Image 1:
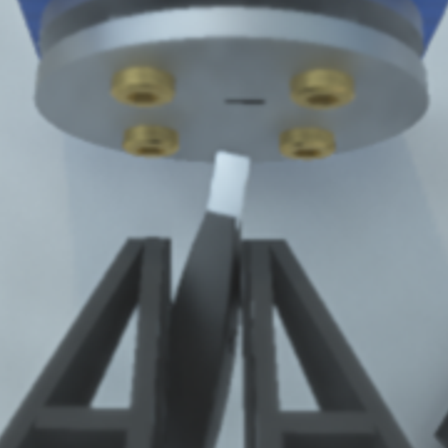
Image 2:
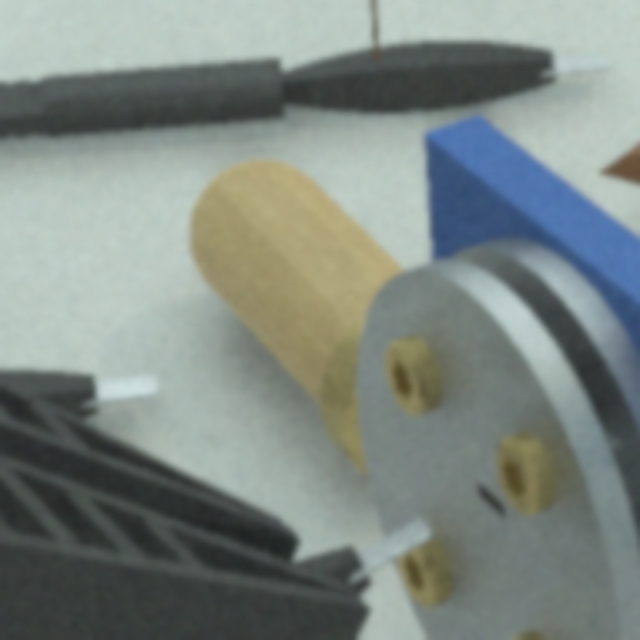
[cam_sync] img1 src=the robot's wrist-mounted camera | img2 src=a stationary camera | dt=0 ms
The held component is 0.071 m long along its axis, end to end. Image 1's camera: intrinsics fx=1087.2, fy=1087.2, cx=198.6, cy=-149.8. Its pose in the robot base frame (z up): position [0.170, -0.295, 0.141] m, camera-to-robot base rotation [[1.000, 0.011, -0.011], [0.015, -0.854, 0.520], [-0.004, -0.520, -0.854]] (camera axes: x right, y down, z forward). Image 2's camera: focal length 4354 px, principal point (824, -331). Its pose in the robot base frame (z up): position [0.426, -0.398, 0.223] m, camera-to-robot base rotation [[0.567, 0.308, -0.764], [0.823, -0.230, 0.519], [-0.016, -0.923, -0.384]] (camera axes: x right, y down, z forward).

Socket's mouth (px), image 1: (245, 101)
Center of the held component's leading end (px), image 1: (234, 155)
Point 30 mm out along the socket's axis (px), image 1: (248, 438)
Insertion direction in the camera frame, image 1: [0.01, -0.85, 0.52]
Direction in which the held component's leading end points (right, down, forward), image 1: [0.19, -0.96, 0.21]
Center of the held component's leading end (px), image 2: (427, 527)
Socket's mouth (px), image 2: (491, 500)
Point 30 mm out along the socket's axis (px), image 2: (141, 634)
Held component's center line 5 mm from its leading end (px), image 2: (369, 560)
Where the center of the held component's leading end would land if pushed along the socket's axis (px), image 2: (484, 505)
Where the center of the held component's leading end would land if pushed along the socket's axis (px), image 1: (234, 105)

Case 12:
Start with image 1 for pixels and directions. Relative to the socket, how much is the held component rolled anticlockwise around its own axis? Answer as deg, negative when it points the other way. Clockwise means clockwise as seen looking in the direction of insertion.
15

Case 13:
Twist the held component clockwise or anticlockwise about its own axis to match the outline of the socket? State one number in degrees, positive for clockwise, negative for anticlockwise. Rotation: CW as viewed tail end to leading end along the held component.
15

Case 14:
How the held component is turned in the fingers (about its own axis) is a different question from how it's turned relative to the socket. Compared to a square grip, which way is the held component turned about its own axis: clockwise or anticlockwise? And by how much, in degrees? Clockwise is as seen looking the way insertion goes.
17° anticlockwise

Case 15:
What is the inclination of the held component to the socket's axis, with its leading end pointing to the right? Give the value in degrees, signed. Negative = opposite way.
11

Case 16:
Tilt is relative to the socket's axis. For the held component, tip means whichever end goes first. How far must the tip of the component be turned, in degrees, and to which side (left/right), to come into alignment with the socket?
11 degrees, left

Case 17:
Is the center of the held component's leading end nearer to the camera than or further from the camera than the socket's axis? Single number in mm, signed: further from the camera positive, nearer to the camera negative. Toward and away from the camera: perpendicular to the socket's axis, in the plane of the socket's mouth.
1

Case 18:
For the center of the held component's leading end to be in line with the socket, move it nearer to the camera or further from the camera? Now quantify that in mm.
1 mm nearer

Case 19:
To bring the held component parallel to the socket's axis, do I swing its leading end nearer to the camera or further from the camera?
Further

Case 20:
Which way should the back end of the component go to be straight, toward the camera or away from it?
Toward the camera, by 19°.
